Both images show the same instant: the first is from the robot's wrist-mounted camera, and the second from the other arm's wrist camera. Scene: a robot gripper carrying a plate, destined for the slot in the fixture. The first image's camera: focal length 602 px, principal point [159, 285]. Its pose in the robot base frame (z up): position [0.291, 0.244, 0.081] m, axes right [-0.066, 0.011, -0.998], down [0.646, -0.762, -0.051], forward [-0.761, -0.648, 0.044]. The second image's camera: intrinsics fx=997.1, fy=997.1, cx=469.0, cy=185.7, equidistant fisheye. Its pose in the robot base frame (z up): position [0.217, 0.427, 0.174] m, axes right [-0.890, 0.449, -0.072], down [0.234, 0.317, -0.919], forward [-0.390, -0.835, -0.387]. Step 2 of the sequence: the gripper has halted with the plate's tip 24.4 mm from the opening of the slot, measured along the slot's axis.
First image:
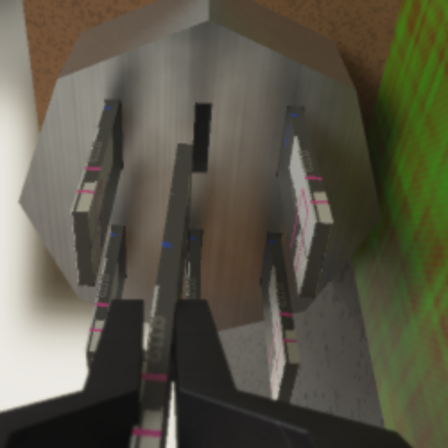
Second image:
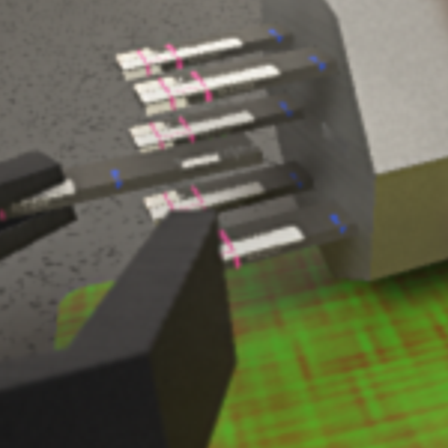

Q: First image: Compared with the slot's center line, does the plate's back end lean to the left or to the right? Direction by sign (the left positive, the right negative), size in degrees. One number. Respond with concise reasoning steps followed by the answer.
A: Tip at [184, 180]
50 mm back along its center line: [166, 322]
If it were straight, that would be at [174, 321]
The difference has a component of 8.0 px to the left
At about 5.47 px/mm, that's 8.0 / 5.47 = 1.5 mm
Its back end leans asin(1.5 / 50) = 2° that way, so its tip points to the right
Final answer: 2
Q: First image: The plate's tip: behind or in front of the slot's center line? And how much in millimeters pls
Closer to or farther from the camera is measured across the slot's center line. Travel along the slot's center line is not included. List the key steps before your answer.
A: The first image: tip at [184, 180], slot at [201, 139]
The second image: tip at [253, 147], slot at [335, 140]
Let g be the gap along the axis, d the offset away from the first image's camera, and s the offset to the right in the first image
s ≈ -3.9 mm
In the first image it looks 10.0 mm out along the axis: 0.45 g + 0.89 d + 0.02 s = 10.0
In the second image it looks 22.8 mm out along the axis: 0.96 g + 0.26 d + 0.09 s = 22.8
Solving: g = 24.4 mm, d = -1.0 mm
Final answer: 1.0 mm in front
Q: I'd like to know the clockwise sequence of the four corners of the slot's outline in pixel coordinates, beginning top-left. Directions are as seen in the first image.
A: [195, 102], [212, 103], [207, 173], [191, 172]
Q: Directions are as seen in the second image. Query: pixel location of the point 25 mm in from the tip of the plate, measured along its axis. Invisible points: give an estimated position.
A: [167, 165]
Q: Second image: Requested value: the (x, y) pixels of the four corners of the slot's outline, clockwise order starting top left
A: [322, 123], [347, 142], [349, 158], [324, 137]
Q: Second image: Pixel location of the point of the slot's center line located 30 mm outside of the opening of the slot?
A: [236, 163]
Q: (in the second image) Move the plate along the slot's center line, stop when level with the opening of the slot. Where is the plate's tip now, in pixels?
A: [335, 128]
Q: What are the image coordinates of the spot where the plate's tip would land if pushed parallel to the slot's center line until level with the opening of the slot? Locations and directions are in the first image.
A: [187, 135]
